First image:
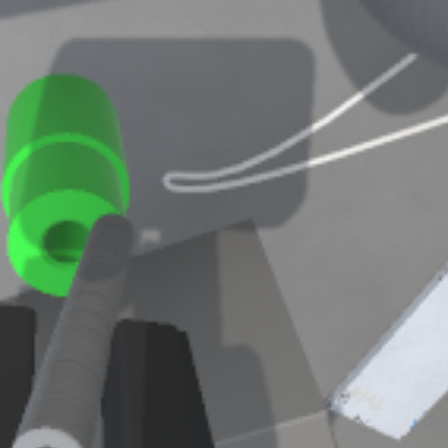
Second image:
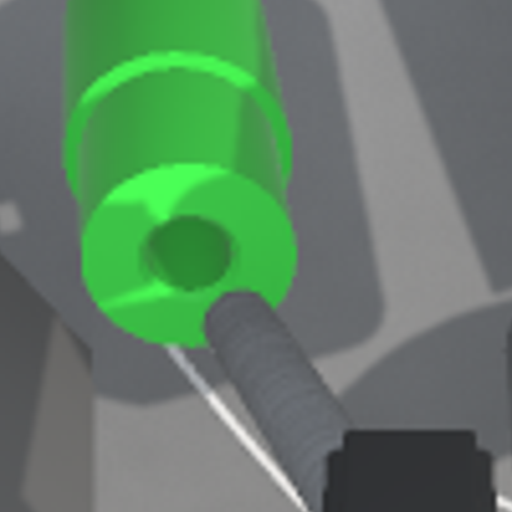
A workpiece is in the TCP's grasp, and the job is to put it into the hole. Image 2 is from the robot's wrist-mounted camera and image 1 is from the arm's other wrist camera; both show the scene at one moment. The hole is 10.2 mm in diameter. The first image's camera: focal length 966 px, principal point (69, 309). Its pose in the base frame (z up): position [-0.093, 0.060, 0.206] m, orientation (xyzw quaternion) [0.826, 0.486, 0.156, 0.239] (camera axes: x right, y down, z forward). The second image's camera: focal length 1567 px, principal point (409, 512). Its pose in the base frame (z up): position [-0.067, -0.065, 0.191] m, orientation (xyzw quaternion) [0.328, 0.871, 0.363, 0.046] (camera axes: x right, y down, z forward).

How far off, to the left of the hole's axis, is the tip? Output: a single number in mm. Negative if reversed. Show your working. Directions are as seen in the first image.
Tip at (112, 234), hole at (68, 245)
Gap along the axis ≈ 2.4 mm
Pushed straight in, it lands at (111, 228)
Its miss has a component of 44.4 px to the right
Scale that way ≈ 4.83 px/mm
Offset = 44.4 / 4.83 = 9.2 mm
=> -9.2
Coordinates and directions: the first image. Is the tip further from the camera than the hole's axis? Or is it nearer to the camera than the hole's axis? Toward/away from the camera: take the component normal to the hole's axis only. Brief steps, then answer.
The first image: tip at (112, 234), hole at (68, 245)
The second image: tip at (238, 323), hole at (189, 259)
Let g be the gap along the axis, d the offset away from the first image's camera, and s the offset to the right in the first image
s ≈ 9.2 mm
In the first image it looks -1.7 mm out along the axis: 0.49 g + 0.87 d - 0.04 s = -1.7
In the second image it looks 5.1 mm across the axis (right is positive): -0.97 d + 0.25 s = 5.1
Solving: g = 2.4 mm, d = -2.9 mm
=> Nearer
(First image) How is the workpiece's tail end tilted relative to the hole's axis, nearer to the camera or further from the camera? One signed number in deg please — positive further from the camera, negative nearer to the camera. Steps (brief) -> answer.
Tip at (112, 234)
50 mm back along its center line: (87, 322)
If it were straight, that would be at (131, 383)
The difference has a component of 58.7 px nearer to the camera
At about 5.11 px/mm, that's 58.7 / 5.11 = 11.5 mm
Its tail end leans asin(11.5 / 50) = 13° that way, so its tip points further from the camera
=> -13
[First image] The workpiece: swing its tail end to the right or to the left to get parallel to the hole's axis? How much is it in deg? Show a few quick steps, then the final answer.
Tip at (112, 234)
50 mm back along its center line: (87, 322)
If it were straight, that would be at (131, 383)
The difference has a component of 38.7 px to the left
At about 6.31 px/mm, that's 38.7 / 6.31 = 6.1 mm
Its tail end leans asin(6.1 / 50) = 7° that way, so its tip points to the right
=> Right, 7°
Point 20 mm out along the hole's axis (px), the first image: (70, 296)
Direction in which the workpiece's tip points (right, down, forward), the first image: [0.12, -0.35, 0.93]
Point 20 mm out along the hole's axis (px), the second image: (199, 359)
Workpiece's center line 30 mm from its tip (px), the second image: (310, 434)
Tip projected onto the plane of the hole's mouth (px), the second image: (237, 312)
